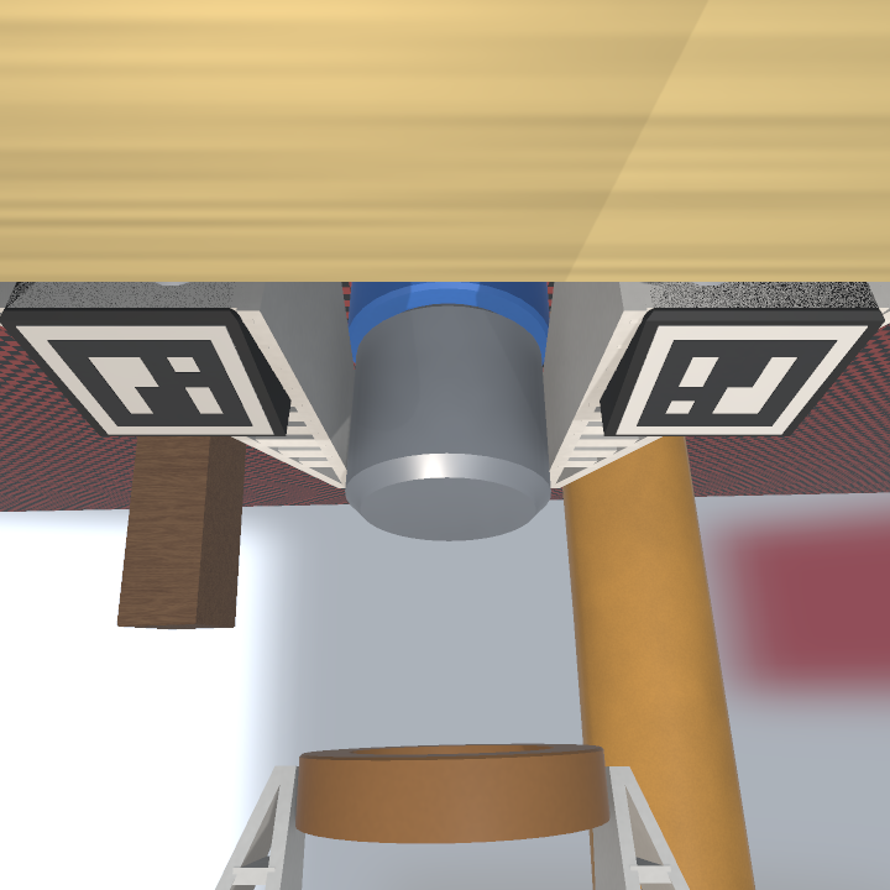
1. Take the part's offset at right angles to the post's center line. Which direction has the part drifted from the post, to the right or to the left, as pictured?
It has drifted to the right.

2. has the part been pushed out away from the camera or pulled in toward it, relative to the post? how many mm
pushed out away from the camera, 18 mm

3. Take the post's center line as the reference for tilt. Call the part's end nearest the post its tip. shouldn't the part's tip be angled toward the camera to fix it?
no

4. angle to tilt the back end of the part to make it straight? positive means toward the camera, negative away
+5°

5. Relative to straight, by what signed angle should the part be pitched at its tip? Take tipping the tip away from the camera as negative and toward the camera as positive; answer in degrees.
-5°
